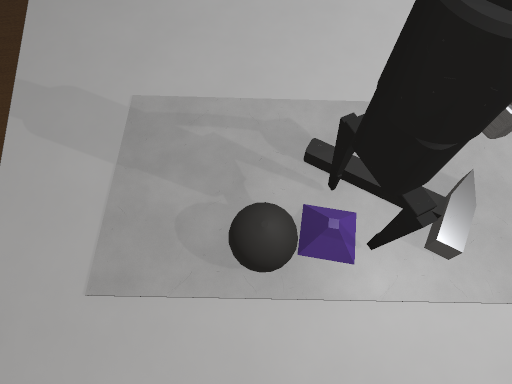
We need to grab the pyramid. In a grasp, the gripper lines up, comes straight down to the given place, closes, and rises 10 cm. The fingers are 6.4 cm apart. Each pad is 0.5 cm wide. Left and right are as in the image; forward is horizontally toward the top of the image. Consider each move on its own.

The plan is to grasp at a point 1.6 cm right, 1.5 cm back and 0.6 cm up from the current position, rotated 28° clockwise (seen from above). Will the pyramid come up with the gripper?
No

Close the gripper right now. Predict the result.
It slips out as the fingers close.
